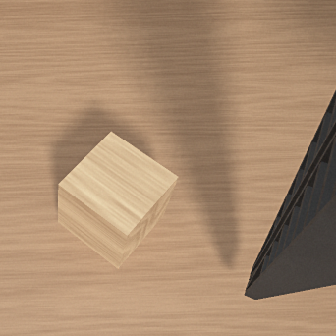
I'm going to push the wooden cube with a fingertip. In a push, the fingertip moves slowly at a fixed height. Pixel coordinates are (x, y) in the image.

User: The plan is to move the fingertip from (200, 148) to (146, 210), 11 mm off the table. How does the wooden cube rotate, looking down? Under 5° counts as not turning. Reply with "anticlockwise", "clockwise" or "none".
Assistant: clockwise
